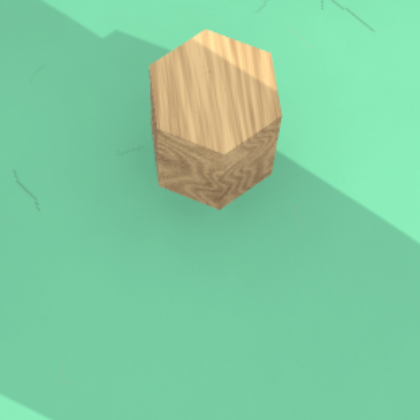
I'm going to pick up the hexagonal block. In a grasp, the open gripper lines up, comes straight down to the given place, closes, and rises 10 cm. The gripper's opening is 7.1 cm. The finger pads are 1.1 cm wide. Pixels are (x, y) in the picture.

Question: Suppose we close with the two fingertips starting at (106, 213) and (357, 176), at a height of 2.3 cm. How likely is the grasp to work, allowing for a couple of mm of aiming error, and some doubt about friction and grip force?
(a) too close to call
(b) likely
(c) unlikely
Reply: c
